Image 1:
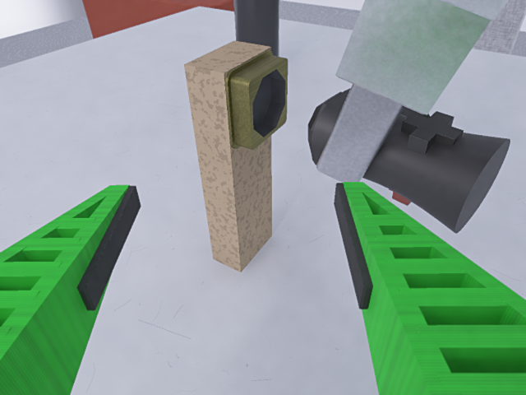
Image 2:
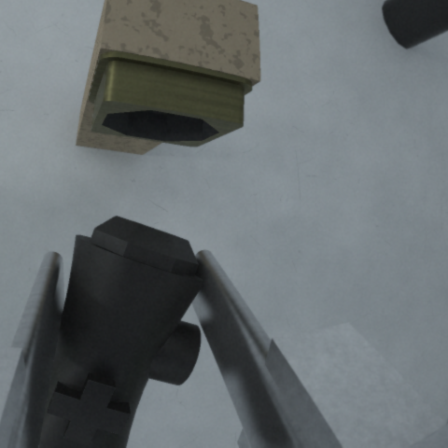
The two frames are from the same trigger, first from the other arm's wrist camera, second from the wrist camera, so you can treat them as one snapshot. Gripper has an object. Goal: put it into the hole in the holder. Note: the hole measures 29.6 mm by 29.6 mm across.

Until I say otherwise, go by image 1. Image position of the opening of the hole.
[270, 104]
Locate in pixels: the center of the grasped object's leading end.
[321, 122]
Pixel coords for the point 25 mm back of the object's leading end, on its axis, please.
[370, 142]
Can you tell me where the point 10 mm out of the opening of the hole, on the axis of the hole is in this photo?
[288, 108]
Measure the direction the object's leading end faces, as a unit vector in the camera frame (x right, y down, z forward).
[-0.71, -0.44, 0.56]
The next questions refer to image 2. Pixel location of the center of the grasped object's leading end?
[150, 227]
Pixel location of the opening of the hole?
[159, 128]
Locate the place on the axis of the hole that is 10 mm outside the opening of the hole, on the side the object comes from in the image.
[155, 165]
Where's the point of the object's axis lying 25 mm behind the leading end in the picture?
[119, 314]
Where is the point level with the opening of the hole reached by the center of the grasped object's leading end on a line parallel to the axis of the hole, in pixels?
[161, 131]
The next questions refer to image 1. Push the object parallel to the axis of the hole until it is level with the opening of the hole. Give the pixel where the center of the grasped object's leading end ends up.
[271, 109]
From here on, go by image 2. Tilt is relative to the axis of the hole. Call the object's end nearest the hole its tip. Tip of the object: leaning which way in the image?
Right
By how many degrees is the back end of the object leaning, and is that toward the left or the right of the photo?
13°, toward the left.
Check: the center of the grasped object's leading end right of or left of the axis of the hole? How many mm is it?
1 mm right
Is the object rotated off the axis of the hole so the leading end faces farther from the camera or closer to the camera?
Farther
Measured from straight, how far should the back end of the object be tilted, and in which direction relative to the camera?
3°, away from the camera
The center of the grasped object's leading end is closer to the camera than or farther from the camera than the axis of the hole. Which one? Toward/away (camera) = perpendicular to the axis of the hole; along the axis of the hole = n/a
Farther
